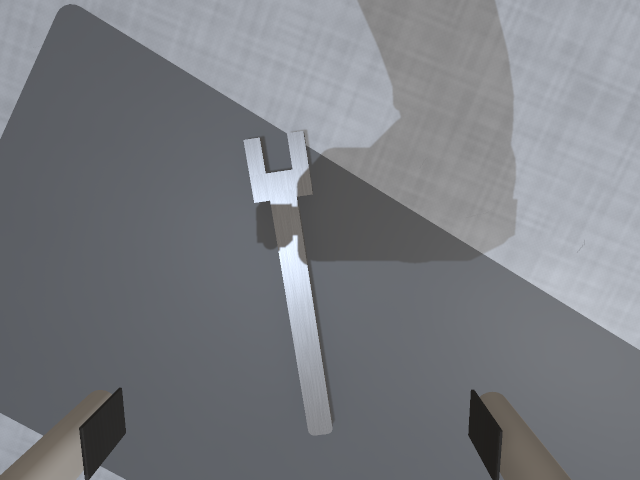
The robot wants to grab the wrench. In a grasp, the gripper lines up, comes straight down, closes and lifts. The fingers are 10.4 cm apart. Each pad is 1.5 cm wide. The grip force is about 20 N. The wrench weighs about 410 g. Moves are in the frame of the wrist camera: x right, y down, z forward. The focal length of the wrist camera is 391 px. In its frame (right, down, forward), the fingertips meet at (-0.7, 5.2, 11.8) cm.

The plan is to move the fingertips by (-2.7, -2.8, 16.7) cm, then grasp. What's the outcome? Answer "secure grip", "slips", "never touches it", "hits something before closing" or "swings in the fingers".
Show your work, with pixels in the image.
Open fingertips: (201, 273) and (344, 273)
Their height above the table: 0.5 cm
Way in: clear.
The fingers overlap it by 0.6 cm from their tips.
Width at the pads: 1.9 cm
Once gripped, the pads press on it head-on.
Weight: about 410 g
Center of mass: (297, 278), 0.4 cm horizontally from the middle of where it's gripped
The pads can hold that.
Answer: secure grip

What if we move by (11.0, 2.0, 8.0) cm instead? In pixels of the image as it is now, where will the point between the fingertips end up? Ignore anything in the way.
(523, 381)

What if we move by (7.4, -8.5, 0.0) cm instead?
(539, 127)

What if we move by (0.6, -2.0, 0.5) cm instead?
(313, 339)

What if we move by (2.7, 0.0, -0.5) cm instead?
(386, 419)
